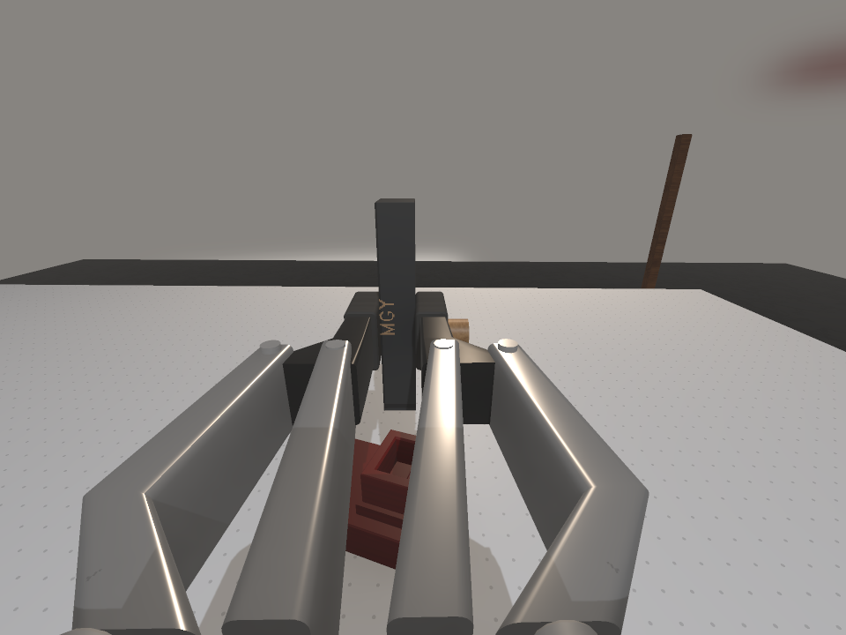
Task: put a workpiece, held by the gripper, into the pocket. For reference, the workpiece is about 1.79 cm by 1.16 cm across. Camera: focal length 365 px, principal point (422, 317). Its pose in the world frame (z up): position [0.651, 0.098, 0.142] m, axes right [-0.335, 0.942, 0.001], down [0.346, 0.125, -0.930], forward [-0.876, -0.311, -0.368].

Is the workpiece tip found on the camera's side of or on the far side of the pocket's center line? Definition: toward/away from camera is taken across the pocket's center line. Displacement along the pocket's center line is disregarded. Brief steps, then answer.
Tip at (401, 396), pocket at (401, 455)
Gap along the axis ≈ 26.5 mm
Pushed straight in, it lands at (402, 451)
Its miss has a component of 4.2 px away from the camera
Scale that way ≈ 1.75 px/mm
Offset = 4.2 / 1.75 = 2.4 mm
Final answer: Far side
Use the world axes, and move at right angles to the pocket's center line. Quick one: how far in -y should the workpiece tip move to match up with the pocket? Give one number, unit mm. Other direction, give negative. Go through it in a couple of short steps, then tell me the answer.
Move right ≈ -0.6 mm, along [-0.40, 0.92, 0.00]
Move away from the camera ≈ -2.4 mm, along [-0.92, -0.40, 0.00]
y: -0.6 × 0.92 + -2.4 × -0.4 = 0.4 mm
Final answer: -0.4
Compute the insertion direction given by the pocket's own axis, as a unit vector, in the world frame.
[0.00, 0.00, -1.00]
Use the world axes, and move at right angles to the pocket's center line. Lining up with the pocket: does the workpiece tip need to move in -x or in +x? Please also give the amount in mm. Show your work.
Move right ≈ -0.6 mm, along [-0.40, 0.92, 0.00]
Move away from the camera ≈ -2.4 mm, along [-0.92, -0.40, 0.00]
x: -0.6 × -0.4 + -2.4 × -0.92 = 2.4 mm
Final answer: +x, 2.4 mm
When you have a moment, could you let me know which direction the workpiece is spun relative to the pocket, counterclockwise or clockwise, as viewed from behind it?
Counterclockwise
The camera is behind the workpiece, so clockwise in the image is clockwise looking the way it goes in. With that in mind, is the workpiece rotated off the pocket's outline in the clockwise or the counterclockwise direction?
It's rotated off in the counterclockwise direction.
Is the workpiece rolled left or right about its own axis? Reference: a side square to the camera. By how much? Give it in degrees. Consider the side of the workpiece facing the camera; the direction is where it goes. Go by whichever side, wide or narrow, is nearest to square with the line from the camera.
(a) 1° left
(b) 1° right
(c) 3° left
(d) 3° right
c
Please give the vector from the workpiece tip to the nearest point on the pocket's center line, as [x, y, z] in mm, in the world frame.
[2.4, 0.4, 0.0]
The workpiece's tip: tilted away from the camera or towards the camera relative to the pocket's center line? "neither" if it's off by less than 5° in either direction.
neither
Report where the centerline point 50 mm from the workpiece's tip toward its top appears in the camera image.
(397, 269)
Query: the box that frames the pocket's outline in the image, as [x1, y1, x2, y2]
[376, 437, 423, 476]
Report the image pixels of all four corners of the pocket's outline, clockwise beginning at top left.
(396, 437), (423, 444), (406, 476), (376, 468)
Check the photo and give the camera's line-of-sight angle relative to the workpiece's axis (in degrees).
56°
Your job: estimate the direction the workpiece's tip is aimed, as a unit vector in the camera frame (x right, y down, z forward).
[0.00, 0.93, 0.37]
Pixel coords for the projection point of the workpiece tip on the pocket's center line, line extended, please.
(399, 400)
